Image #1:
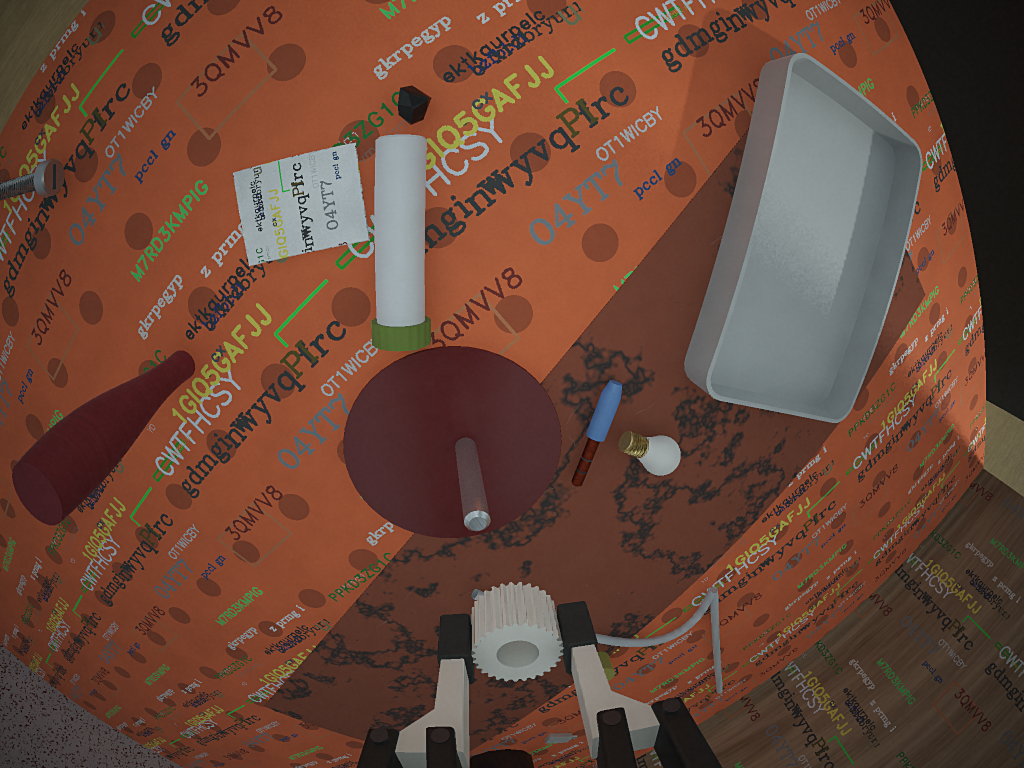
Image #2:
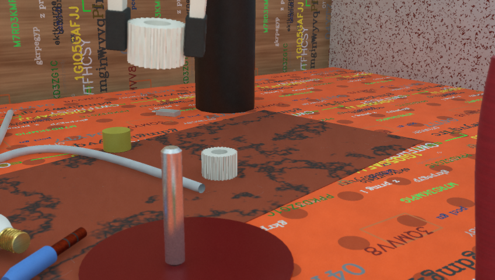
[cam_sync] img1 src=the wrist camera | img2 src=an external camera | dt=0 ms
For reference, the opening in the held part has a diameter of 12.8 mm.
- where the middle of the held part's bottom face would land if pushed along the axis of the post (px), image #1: (496, 535)
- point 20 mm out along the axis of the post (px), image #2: (169, 107)
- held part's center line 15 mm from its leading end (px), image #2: (157, 30)
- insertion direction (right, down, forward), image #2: [0.00, 0.96, 0.27]
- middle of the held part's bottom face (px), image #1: (513, 613)

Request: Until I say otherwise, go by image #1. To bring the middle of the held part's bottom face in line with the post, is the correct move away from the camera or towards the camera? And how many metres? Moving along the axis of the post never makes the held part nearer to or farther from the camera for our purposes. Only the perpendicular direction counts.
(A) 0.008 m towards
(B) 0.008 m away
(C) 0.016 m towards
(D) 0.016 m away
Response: A

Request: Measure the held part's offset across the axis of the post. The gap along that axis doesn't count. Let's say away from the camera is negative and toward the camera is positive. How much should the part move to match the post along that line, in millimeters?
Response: +8 mm
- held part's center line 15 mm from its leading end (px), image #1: (516, 645)
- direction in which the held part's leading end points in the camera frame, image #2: [-0.09, 0.92, 0.37]

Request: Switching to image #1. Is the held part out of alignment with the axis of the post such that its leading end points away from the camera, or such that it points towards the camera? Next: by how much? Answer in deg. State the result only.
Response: away, 6.5°

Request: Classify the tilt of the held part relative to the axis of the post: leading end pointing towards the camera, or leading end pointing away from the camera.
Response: away
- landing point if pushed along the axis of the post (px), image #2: (159, 143)
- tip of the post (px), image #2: (171, 147)

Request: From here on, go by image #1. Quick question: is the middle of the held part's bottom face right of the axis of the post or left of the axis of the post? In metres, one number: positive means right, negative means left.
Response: 0.006

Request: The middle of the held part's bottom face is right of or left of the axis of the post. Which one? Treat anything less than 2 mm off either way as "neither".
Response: right
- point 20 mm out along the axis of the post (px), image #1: (483, 558)
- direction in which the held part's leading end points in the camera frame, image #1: [-0.07, -0.28, 0.96]
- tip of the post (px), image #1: (477, 523)
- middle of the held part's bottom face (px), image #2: (156, 61)

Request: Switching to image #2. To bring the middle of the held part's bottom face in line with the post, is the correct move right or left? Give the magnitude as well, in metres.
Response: right, 0.006 m

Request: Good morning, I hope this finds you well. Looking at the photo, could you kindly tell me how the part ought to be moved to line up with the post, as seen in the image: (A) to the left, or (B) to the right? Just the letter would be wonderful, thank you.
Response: B

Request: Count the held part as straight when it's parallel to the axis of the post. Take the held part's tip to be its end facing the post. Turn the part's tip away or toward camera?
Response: toward

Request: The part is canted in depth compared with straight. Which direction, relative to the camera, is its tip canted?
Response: Away from the camera
